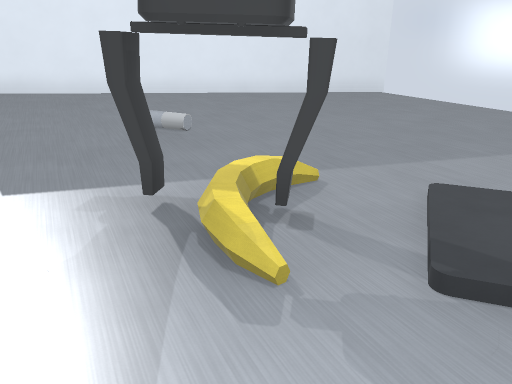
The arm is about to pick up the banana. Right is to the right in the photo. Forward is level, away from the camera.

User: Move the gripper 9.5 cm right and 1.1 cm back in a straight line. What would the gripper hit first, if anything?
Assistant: The banana
